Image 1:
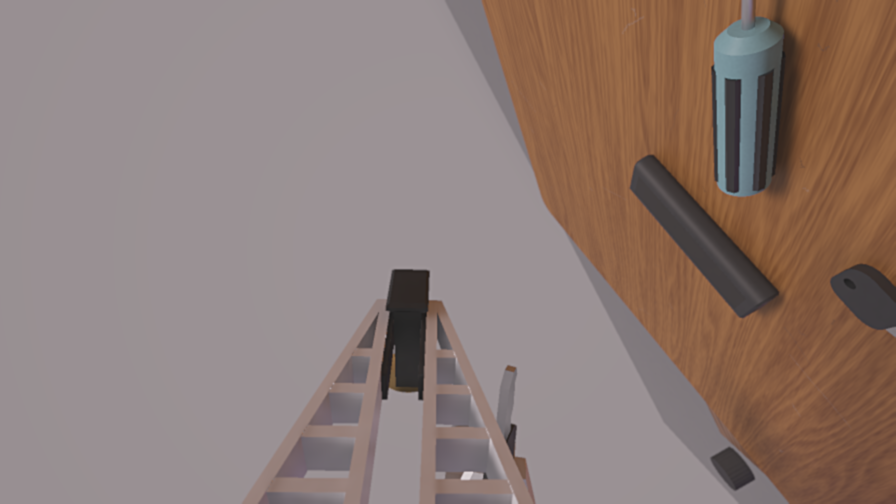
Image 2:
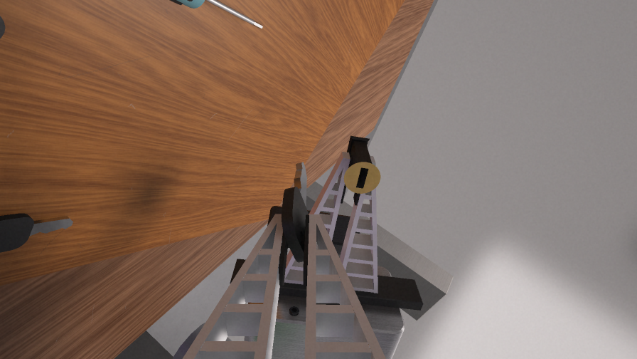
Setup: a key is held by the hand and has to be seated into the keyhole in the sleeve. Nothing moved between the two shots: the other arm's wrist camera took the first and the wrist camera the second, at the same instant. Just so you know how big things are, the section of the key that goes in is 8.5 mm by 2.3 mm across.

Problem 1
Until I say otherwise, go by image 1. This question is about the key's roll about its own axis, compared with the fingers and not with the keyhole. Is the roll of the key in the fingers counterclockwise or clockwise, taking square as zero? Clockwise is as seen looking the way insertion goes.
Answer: counterclockwise
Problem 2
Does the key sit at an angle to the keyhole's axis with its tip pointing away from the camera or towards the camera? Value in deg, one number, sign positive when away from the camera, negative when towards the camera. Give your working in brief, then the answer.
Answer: Tip at (510, 368)
20 mm back along its center line: (503, 434)
If it were straight, that would be at (503, 426)
The difference has a component of 9.0 px towards the camera
At about 3.05 px/mm, that's 9.0 / 3.05 = 3.0 mm
Its back end leans asin(3.0 / 20) = 9° that way, so its tip points away from the camera
Answer: 9
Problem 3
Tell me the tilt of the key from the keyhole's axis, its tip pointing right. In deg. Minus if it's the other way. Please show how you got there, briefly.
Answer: Tip at (510, 368)
20 mm back along its center line: (503, 434)
If it were straight, that would be at (503, 426)
The difference has a component of 0.9 px left
At about 3.82 px/mm, that's 0.9 / 3.82 = 0.2 mm
Its back end leans asin(0.2 / 20) = 1° that way, so its tip points right
Answer: 1
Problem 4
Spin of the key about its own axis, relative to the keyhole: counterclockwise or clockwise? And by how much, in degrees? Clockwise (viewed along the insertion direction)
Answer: 24 deg counterclockwise
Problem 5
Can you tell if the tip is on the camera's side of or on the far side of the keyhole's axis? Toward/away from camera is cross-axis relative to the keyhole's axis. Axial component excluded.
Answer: far side
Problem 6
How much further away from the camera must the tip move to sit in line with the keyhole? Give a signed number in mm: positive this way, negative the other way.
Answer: -4.7
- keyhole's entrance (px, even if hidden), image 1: (409, 370)
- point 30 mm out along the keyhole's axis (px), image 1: (410, 455)
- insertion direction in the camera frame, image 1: [0.03, -0.88, -0.48]
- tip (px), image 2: (301, 165)
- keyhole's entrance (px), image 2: (362, 178)
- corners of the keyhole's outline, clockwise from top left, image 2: (361, 167), (368, 168), (363, 188), (355, 187)
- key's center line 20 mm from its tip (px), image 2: (299, 200)
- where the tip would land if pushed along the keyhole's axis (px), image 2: (301, 163)
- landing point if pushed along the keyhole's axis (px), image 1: (511, 364)
